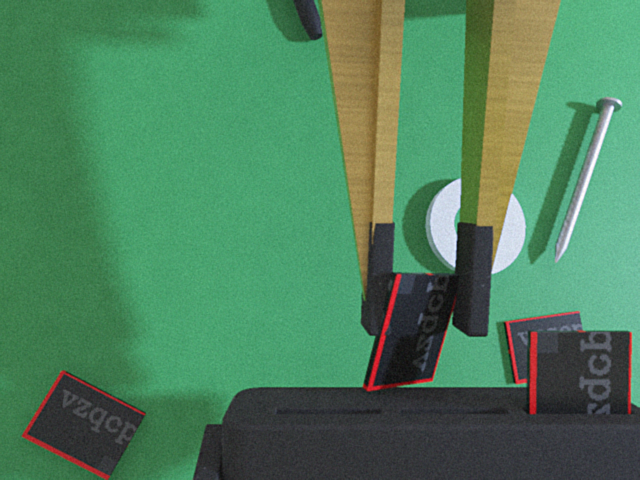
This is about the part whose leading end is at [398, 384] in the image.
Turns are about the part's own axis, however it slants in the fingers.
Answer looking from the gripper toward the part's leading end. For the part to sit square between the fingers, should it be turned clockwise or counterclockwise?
clockwise
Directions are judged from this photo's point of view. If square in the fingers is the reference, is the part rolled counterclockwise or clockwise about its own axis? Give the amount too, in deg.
28° counterclockwise
